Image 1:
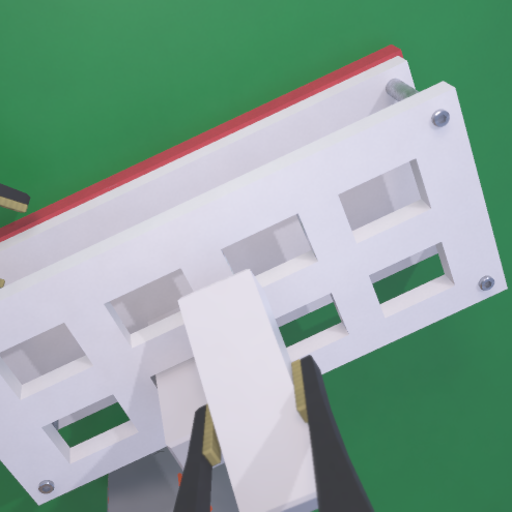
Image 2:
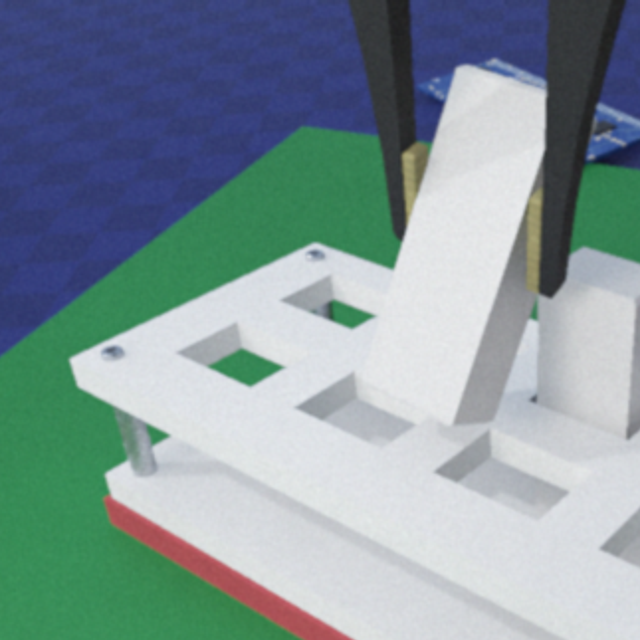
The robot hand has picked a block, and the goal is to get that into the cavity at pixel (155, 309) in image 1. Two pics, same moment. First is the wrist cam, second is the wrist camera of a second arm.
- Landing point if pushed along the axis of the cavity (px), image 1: (216, 278)
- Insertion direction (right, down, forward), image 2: [-0.01, 0.80, 0.60]
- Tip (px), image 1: (221, 292)
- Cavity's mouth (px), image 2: (512, 472)

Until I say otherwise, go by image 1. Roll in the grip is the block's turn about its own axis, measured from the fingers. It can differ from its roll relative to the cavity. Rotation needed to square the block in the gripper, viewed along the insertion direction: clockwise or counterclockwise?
Counterclockwise

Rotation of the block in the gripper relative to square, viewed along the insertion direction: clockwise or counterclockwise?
Clockwise
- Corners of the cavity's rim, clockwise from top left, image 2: (431, 472), (490, 428), (593, 471), (537, 521)
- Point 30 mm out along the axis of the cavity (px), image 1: (168, 387)
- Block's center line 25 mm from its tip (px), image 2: (474, 259)
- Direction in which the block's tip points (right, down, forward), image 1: [-0.29, -0.77, 0.56]
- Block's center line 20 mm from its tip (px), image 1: (246, 366)

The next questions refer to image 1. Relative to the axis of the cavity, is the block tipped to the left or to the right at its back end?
Right

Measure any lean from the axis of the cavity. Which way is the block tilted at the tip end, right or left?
Left

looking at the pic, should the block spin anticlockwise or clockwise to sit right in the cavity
clockwise

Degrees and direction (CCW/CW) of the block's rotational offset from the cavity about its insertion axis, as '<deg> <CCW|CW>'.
3 CCW
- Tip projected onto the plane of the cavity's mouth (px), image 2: (429, 437)

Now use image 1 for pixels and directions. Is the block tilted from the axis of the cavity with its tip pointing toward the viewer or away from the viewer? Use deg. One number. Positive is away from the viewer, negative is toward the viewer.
-28
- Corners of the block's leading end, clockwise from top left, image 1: (181, 297), (246, 268), (259, 287), (197, 314)
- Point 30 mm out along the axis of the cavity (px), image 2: (511, 306)

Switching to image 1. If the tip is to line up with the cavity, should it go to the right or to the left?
Left

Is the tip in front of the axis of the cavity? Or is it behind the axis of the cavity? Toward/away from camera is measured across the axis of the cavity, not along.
In front
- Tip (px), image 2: (426, 405)
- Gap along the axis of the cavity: 6.5 mm

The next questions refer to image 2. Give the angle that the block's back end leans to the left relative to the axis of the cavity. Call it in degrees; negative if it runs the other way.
-20

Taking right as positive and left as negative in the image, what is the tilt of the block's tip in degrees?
-20°
